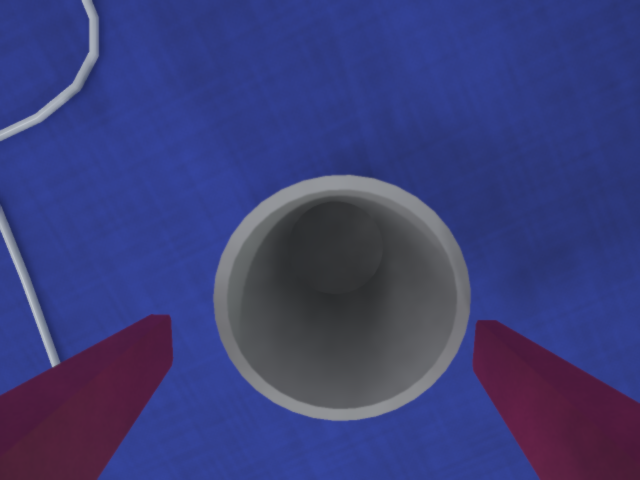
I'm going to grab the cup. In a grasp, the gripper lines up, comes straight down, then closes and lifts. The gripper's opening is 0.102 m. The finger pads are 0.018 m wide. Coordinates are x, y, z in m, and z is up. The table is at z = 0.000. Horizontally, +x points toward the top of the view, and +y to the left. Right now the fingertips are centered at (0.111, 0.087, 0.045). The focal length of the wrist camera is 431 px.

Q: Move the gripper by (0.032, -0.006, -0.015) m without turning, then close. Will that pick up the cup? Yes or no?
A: Yes
